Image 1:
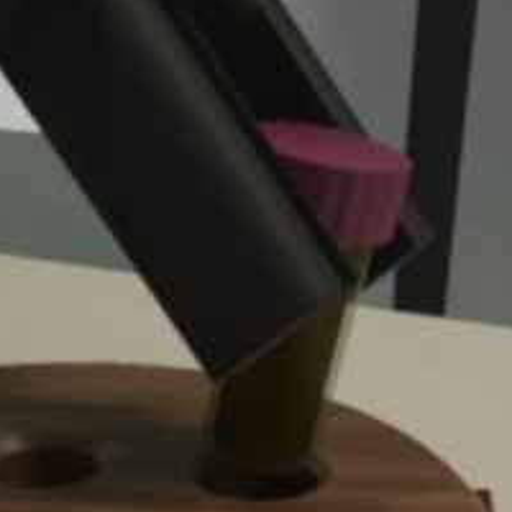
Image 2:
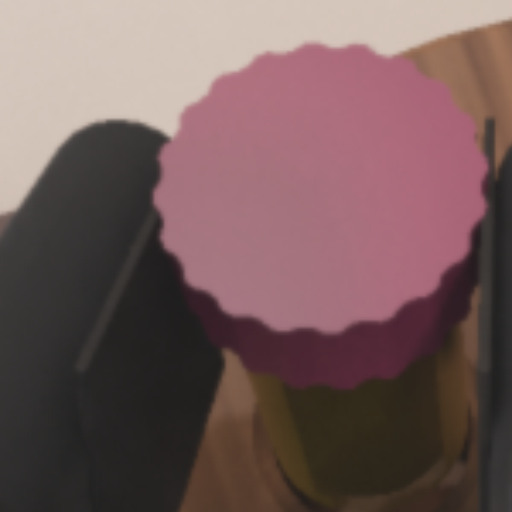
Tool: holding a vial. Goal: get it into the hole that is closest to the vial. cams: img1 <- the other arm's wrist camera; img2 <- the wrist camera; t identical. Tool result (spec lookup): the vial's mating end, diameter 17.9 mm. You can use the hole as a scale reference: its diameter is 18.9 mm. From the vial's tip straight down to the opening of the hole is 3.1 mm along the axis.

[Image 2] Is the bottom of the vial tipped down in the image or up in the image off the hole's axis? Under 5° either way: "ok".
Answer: Down
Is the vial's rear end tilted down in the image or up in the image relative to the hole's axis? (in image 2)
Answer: Up
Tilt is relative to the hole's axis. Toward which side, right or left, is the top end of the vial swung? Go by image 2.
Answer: left
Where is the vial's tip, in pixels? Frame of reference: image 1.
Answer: (257, 451)
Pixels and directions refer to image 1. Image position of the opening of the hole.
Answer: (258, 470)
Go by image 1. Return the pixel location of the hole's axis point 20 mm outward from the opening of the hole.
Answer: (261, 343)
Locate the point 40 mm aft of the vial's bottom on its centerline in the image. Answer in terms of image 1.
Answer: (320, 185)
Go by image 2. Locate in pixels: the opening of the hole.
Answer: (372, 427)
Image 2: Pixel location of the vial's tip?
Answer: (370, 423)
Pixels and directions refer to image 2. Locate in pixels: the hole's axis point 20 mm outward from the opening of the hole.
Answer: (363, 384)
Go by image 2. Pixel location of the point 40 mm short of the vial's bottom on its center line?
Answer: (328, 216)
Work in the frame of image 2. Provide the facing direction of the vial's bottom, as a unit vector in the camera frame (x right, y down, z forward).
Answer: [0.00, 0.45, 0.89]
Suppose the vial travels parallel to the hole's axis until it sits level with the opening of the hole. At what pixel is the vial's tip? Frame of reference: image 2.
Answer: (371, 429)
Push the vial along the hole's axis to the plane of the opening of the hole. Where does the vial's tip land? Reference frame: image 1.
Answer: (257, 469)
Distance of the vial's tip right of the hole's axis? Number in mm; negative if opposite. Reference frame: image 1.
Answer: 0
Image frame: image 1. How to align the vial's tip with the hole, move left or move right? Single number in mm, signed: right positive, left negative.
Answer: 0
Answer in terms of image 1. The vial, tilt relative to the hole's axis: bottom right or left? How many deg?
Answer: Left, 10.8°
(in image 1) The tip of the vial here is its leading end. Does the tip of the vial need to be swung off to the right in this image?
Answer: Yes.
